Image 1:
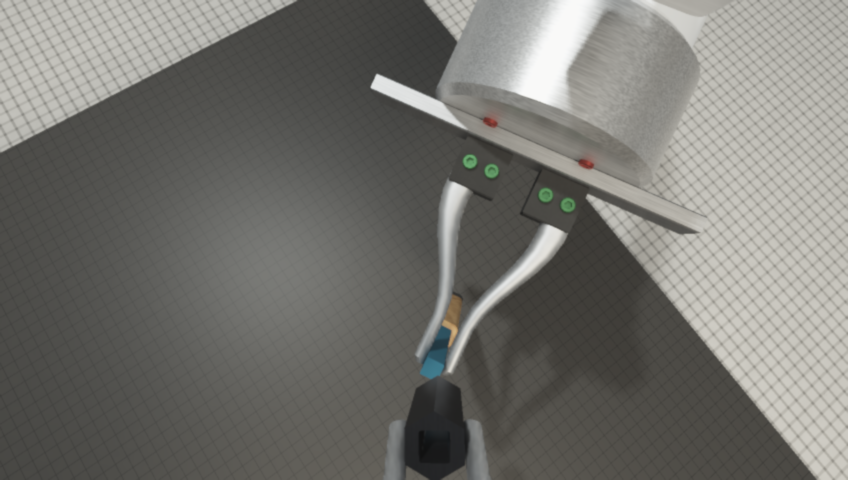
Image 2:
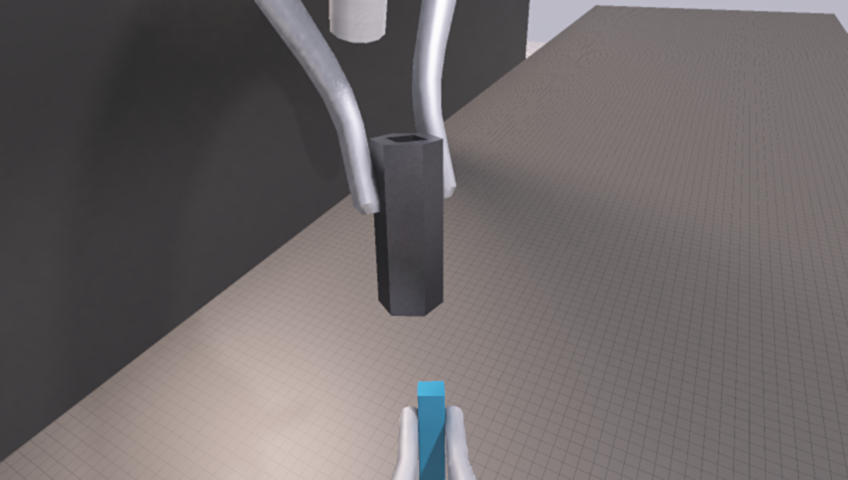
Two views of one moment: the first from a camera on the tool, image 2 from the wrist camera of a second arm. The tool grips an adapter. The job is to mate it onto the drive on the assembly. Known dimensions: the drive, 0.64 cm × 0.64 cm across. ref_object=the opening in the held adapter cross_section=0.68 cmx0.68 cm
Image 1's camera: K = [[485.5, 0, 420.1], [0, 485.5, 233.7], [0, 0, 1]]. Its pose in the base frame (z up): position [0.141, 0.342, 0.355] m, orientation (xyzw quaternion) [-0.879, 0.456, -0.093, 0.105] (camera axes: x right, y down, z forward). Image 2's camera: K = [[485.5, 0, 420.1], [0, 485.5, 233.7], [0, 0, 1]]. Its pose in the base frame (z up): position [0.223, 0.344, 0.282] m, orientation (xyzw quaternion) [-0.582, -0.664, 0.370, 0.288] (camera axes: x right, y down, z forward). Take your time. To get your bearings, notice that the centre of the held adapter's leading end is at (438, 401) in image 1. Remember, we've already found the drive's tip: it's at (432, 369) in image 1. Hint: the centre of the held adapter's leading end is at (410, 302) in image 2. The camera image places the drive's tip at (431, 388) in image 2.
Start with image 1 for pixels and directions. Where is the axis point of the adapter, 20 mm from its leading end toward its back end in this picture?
(436, 422)
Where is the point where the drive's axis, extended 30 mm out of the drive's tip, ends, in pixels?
(422, 403)
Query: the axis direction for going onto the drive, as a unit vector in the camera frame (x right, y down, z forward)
[0.11, -0.03, 0.99]
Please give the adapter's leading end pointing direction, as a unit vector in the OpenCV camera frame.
[0.06, 0.08, 1.00]
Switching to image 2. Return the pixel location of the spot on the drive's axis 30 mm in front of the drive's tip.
(429, 267)
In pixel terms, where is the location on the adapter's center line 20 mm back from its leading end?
(408, 219)
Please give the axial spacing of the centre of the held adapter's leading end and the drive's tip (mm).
21.5
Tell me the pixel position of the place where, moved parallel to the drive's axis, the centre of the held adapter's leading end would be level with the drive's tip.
(412, 387)
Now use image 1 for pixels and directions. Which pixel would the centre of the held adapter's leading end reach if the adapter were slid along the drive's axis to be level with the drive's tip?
(443, 377)
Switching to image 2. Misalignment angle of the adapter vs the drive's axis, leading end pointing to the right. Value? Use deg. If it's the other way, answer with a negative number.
0
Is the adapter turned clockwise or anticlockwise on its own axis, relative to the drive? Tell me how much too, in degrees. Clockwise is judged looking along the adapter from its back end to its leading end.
26 degrees anticlockwise
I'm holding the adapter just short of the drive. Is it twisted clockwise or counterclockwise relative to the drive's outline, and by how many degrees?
Counterclockwise, 26 degrees.
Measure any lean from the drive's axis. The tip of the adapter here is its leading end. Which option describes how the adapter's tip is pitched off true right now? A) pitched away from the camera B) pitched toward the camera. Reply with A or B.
A
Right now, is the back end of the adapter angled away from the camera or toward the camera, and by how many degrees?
Toward the camera, 7 degrees
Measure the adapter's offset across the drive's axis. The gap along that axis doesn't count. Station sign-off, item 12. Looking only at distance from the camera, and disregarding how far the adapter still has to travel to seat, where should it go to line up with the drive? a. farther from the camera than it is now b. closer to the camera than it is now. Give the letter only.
b
